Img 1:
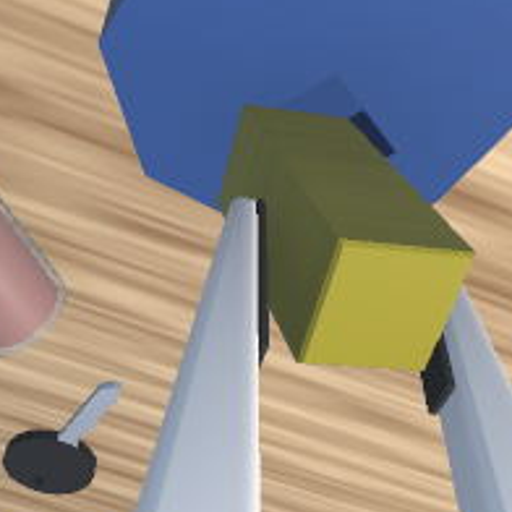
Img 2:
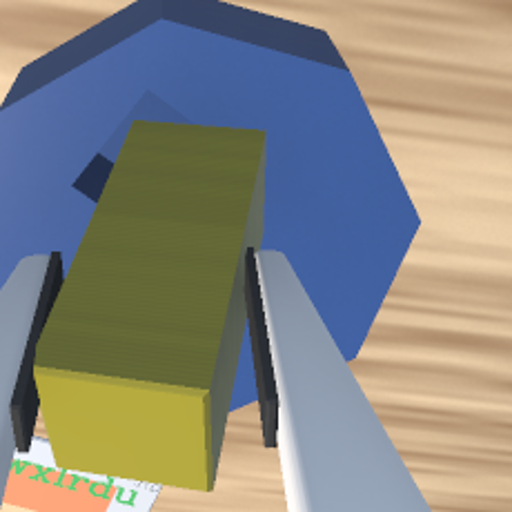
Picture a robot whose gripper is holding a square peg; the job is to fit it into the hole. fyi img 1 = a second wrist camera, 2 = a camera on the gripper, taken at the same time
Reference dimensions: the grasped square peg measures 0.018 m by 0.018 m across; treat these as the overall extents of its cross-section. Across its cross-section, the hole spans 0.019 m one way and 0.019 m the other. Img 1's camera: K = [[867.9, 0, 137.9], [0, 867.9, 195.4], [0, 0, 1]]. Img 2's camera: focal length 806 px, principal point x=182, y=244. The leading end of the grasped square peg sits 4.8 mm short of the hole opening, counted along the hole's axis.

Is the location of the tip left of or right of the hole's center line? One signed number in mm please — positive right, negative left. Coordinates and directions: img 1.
-6.3

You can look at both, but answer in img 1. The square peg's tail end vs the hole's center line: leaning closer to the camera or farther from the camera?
closer

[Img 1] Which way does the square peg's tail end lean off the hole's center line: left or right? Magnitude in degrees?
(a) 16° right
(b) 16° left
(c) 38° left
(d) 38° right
a

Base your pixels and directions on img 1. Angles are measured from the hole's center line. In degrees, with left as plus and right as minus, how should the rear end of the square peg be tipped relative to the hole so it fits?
+16°
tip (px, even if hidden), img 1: x=280, y=159
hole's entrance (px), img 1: x=317, y=141
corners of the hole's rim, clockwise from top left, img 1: x=239, y=129, x=337, y=73, x=396, y=152, x=299, y=202
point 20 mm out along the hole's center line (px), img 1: x=325, y=216
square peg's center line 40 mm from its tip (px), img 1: x=375, y=294
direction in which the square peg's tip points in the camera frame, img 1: [-0.16, -0.46, 0.87]
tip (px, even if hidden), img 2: x=201, y=175
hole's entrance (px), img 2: x=160, y=175
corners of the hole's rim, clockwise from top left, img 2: x=147, y=89, x=250, y=165, x=172, y=253, x=71, y=185
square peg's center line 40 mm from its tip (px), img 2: x=132, y=407
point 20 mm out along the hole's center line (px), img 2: x=157, y=242
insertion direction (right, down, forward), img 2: [0.00, -0.49, 0.87]
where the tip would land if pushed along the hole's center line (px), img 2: x=200, y=162
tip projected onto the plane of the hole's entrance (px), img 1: x=279, y=143

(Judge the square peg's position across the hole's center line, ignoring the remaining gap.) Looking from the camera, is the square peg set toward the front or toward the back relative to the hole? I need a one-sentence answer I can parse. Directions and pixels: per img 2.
It is set toward the front.

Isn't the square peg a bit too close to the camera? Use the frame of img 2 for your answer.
Yes

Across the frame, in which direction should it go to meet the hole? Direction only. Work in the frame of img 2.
left

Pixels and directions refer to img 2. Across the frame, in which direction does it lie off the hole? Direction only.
right
